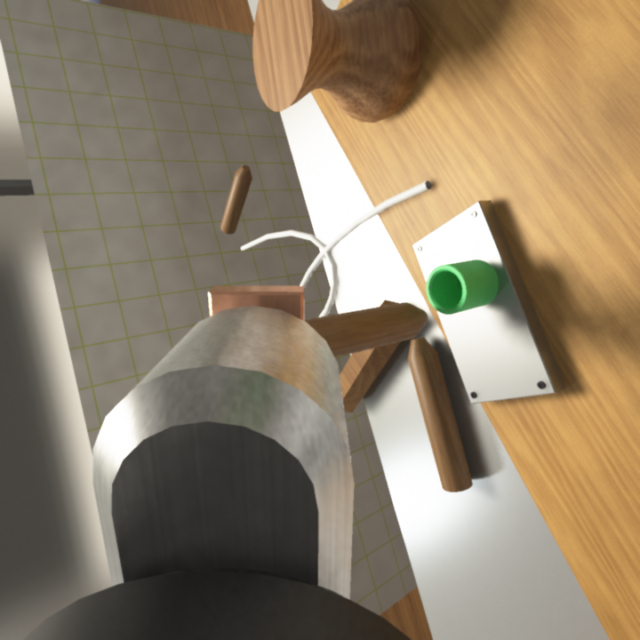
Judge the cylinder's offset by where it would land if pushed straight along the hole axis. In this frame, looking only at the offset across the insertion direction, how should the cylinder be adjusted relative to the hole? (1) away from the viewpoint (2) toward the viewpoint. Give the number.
2

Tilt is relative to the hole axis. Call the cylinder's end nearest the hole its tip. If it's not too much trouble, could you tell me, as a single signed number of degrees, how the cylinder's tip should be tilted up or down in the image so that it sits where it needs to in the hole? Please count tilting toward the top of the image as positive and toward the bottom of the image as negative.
+2°

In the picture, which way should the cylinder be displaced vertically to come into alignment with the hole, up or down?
Up

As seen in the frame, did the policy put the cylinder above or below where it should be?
Below
